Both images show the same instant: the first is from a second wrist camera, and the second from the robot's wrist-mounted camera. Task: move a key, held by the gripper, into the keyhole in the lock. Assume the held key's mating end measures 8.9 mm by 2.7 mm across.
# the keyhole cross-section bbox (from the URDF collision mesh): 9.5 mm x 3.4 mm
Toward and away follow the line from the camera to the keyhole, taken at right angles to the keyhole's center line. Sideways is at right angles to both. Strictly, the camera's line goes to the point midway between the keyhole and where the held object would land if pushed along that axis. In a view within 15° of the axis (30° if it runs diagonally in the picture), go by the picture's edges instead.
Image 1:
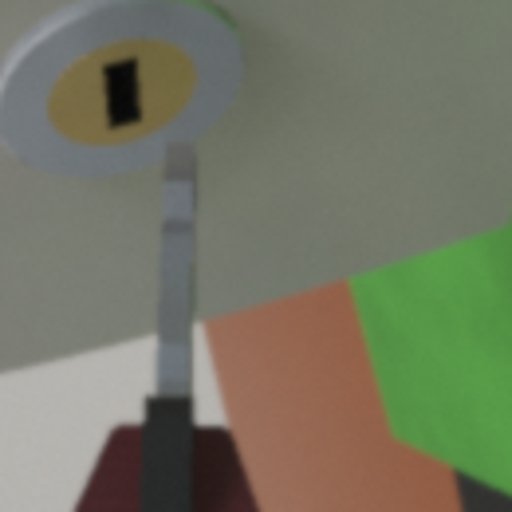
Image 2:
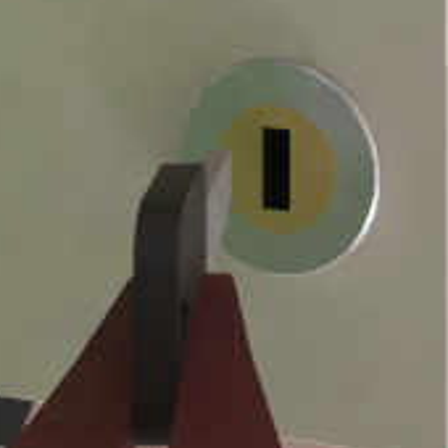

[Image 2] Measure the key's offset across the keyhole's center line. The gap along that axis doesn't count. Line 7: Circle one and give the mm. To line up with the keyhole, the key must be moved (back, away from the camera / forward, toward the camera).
Forward, toward the camera, 2.1 mm
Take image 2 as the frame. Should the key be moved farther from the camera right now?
No
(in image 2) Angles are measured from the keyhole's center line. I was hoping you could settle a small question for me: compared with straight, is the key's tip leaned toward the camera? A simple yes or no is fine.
No
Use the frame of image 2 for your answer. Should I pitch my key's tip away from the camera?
No.
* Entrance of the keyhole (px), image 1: (122,93)
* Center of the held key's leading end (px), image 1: (181,149)
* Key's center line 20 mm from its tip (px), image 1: (175,339)
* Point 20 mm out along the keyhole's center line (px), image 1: (188,255)
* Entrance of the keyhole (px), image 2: (276,168)
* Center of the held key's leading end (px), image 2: (220,182)
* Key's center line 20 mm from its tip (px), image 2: (197,235)
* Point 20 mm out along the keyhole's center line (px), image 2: (197,232)
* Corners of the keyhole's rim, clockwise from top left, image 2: (262,126), (289,129), (289,211), (262,208)
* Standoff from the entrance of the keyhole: 7.7 mm
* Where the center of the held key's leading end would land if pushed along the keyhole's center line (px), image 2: (249,159)
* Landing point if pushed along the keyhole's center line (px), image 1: (156,90)
